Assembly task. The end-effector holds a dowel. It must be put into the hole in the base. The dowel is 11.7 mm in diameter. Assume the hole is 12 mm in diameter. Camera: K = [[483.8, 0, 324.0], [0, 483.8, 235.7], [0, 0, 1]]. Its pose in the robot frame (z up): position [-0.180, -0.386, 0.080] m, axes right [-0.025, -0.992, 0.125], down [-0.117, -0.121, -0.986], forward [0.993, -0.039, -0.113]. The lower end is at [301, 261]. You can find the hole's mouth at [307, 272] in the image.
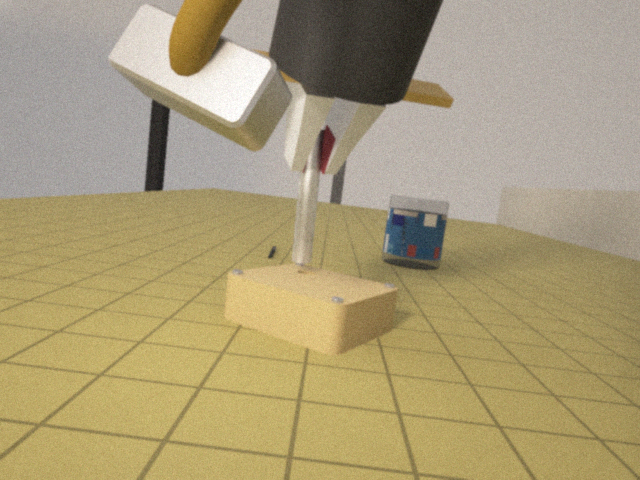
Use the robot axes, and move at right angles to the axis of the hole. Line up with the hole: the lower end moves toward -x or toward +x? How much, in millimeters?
Can't tell exactly from this view: somewhere between 4.0 mm -x and 9.0 mm +x. I'd look again from closer, or from another side.
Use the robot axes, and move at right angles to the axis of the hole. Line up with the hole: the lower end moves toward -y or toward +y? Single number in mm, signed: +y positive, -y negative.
-4.3
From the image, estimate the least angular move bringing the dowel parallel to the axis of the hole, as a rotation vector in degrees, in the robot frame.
[1, 3, 0]
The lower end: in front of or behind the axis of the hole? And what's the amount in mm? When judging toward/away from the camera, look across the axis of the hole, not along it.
Can't tell exactly from this view: probably between 3.0 mm in front and 10.0 mm behind. A closer look or another angle would help.
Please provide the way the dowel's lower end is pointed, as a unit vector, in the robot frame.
[0.05, -0.02, -1.00]
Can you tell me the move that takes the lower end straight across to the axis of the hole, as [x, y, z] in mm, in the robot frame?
[-1.7, -4.3, 0.0]
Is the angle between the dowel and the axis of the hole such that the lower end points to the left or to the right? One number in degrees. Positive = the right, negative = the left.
+1
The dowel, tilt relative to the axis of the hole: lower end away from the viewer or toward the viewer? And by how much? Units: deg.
3° away
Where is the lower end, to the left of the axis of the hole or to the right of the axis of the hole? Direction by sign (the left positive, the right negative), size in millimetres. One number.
+4.3
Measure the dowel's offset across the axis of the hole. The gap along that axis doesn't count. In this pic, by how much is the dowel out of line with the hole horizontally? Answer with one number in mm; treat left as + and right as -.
+4.3 mm
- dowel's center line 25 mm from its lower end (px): [305, 219]
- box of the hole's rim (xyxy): [297, 270, 317, 275]
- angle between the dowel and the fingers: 29°
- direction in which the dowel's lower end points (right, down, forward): [-0.10, 0.98, 0.16]
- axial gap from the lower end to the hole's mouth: 6.4 mm
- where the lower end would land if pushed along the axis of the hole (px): [300, 271]
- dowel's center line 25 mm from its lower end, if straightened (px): [306, 219]
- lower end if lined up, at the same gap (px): [308, 262]
